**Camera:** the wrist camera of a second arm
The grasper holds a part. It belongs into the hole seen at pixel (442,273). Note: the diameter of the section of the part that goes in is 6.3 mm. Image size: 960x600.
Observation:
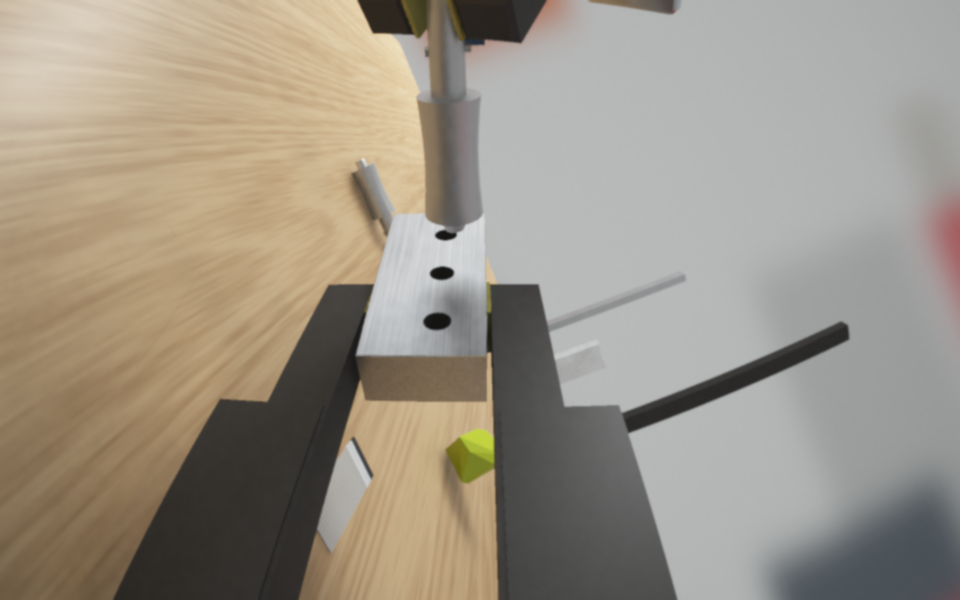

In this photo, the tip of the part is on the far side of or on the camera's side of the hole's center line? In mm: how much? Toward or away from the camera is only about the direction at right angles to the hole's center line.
7.0 mm to the far side
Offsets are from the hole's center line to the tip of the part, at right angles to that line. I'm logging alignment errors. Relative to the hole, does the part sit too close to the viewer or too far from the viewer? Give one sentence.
It sits too far from the viewer.
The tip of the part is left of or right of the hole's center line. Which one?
Right
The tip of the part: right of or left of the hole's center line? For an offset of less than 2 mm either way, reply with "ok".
Right
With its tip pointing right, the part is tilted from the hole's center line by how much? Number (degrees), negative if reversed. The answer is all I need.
1
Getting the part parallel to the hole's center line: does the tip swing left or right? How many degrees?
1° left
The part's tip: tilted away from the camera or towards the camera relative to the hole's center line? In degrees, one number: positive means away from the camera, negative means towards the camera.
-1
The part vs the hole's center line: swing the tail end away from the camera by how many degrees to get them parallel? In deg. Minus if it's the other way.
-1
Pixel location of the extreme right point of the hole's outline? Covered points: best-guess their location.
(454, 272)
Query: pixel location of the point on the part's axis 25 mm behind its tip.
(450, 144)
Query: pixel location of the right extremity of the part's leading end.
(464, 227)
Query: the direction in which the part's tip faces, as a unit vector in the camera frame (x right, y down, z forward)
[0.02, 0.80, 0.60]
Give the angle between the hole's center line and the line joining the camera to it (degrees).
55
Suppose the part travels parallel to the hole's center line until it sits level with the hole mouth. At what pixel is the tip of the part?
(455, 258)
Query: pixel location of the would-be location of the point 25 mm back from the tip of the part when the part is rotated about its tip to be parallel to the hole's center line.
(452, 144)
